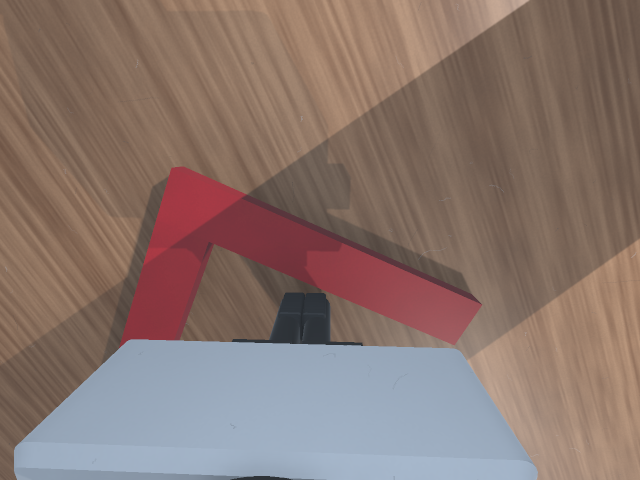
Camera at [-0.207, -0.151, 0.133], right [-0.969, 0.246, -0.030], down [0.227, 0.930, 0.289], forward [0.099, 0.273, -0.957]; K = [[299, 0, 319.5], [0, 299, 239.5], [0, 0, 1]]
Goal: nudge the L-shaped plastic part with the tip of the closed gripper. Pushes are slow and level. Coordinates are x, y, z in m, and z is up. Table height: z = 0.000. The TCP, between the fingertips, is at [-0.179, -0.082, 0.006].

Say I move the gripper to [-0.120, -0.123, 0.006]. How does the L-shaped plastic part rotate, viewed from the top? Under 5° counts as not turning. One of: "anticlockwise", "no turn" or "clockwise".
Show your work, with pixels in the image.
The push goes from [305, 311] to [159, 260].
In the image, it goes mostly left.
The center of mass is at [249, 287].
The push's line passes through the center of mass.
Pushing left, through the center of mass, slides it with almost no turn.
Answer: no turn
